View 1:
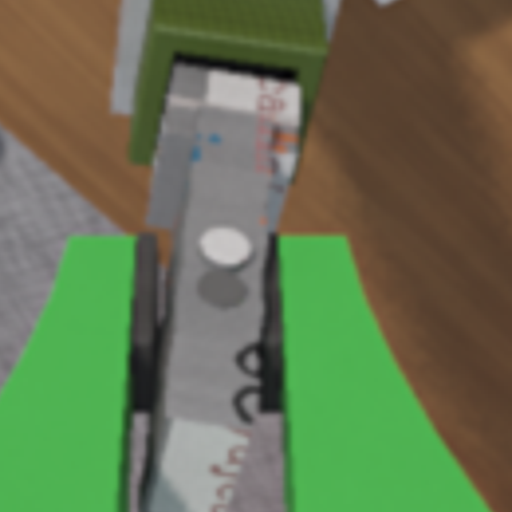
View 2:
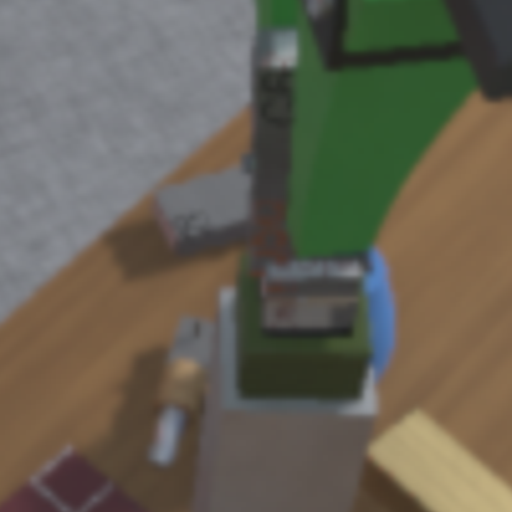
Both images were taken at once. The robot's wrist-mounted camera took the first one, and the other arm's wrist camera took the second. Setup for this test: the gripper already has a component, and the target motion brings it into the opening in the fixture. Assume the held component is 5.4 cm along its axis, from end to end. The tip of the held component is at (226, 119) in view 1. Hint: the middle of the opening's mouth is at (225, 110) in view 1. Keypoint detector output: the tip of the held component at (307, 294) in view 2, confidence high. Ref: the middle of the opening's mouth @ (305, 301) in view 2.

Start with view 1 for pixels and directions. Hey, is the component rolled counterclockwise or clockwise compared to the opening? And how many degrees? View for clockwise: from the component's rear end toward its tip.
0°
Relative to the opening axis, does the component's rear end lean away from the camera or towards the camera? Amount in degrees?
Away, 4°
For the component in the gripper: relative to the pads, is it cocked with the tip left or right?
Right
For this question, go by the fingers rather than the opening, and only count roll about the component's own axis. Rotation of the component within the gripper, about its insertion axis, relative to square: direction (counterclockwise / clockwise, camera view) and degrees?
clockwise, 10°
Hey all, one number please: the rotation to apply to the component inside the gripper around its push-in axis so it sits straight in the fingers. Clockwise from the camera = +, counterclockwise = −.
-10°
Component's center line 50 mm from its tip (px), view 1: (194, 450)
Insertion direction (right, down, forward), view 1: [-0.01, -0.45, 0.89]
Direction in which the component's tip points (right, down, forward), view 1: [0.06, -0.51, 0.86]
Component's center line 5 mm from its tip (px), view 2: (308, 274)
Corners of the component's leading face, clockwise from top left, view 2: (262, 263), (346, 261), (353, 326), (266, 327)
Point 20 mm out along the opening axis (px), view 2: (320, 223)
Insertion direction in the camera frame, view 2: [0.01, 0.61, 0.80]
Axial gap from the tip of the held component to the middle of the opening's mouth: 1.9 mm
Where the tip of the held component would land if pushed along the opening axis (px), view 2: (305, 301)
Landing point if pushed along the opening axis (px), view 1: (226, 110)
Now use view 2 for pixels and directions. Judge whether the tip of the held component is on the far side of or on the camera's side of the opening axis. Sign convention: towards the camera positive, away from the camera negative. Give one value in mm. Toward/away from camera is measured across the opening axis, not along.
0.0
